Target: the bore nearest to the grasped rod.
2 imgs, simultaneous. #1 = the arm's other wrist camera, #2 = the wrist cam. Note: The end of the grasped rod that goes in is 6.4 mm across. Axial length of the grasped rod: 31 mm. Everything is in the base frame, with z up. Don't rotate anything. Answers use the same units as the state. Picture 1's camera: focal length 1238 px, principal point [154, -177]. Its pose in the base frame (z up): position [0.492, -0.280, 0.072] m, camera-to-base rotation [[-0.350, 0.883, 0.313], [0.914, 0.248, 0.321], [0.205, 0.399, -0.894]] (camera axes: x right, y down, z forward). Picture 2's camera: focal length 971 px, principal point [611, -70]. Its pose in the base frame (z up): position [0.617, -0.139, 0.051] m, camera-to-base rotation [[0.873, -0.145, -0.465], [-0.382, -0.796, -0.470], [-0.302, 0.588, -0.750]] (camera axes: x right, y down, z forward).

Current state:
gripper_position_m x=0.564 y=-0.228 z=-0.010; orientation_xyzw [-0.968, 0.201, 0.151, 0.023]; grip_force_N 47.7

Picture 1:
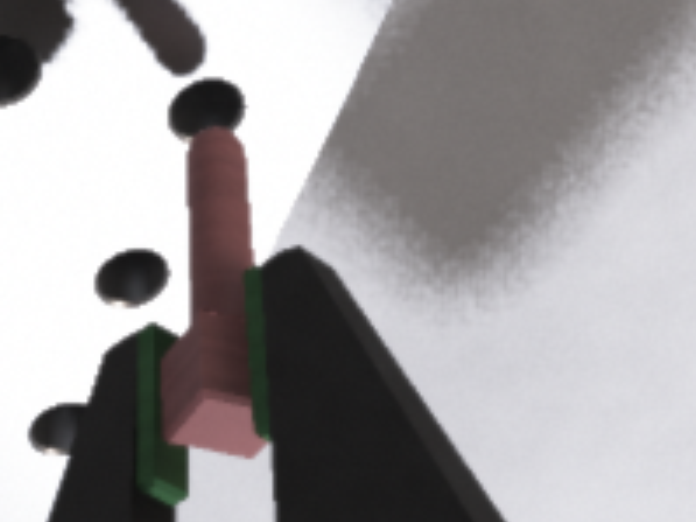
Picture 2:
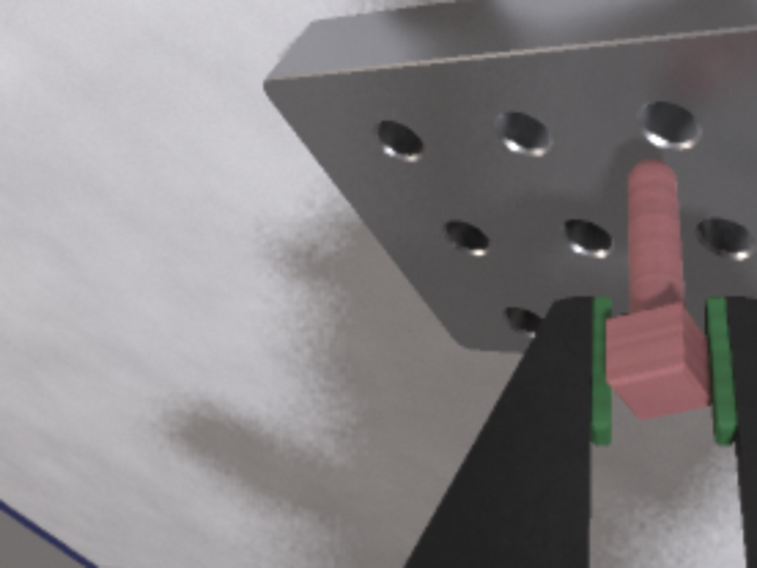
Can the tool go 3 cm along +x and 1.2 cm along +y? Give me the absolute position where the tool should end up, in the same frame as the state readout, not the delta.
x=0.594 y=-0.216 z=-0.010
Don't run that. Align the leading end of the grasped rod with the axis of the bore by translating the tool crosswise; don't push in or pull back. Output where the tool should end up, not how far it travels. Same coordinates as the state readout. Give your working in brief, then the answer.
Now at x=0.564 y=-0.228 z=-0.010
Move by x=0.001 y=0.001 z=0.000
x: 0.564 + 0.001 = 0.565
y: -0.228 + 0.001 = -0.227
z: -0.010 + 0.000 = -0.010
Final answer: x=0.565 y=-0.227 z=-0.010
